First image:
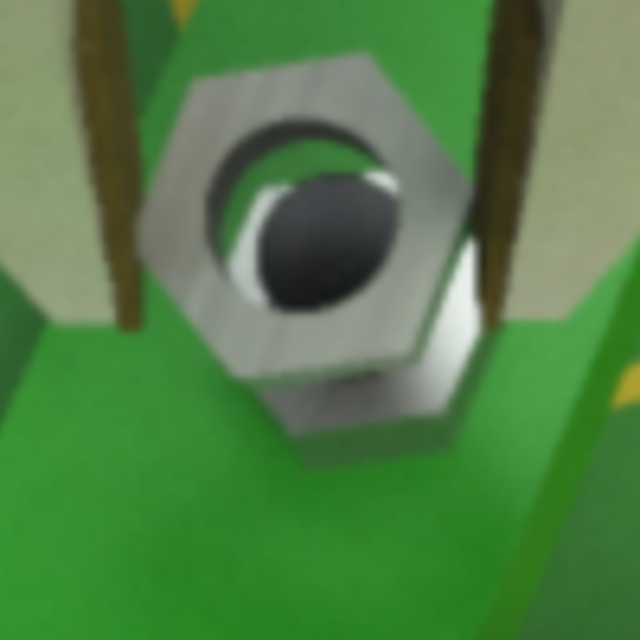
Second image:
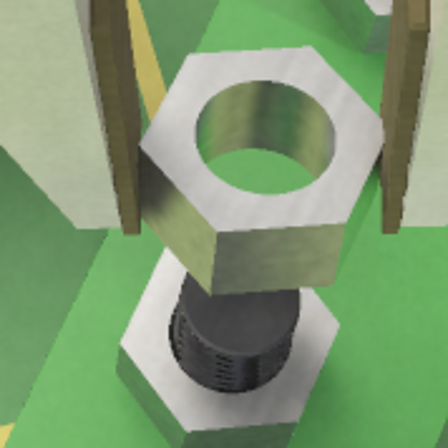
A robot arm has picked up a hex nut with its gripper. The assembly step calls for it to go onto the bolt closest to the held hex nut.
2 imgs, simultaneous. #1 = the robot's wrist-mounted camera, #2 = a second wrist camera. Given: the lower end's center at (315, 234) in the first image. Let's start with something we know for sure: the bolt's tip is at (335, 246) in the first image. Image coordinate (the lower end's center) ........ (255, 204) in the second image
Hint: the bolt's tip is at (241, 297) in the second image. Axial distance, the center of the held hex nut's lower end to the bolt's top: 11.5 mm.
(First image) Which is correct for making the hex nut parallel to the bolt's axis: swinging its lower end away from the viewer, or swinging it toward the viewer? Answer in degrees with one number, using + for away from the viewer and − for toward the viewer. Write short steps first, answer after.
If it were straight, the hex nut would be seen about 22° from end-on
It's seen about 8° from end-on
Its tail end leans 22 - 8 = 14° toward the viewer, so its lower end points away from the viewer
Final answer: -14

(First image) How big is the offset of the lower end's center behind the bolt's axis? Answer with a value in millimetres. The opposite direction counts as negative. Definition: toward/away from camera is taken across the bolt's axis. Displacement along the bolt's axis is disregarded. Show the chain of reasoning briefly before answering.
The first image: lower end at (315, 234), bolt at (335, 246)
The second image: lower end at (255, 204), bolt at (241, 297)
Let g be the gap along the axis, d the offset away from the first image's camera, and s the offset to the right in the first image
s ≈ -0.9 mm
In the first image it looks 1.0 mm out along the axis: 0.36 g + 0.93 d + 0.01 s = 1.0
In the second image it looks 7.1 mm out along the axis: 0.34 g - 0.81 d - 0.48 s = 7.1
Solving: g = 11.5 mm, d = -3.4 mm
Final answer: -3.4
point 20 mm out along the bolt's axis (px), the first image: (297, 115)
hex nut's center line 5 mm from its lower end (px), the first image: (307, 223)
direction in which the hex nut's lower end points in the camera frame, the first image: [0.10, 0.06, 0.99]
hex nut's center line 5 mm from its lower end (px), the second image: (261, 165)
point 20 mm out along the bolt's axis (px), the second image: (268, 207)
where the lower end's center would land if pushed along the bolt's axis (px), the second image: (241, 256)
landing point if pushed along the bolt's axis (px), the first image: (336, 304)
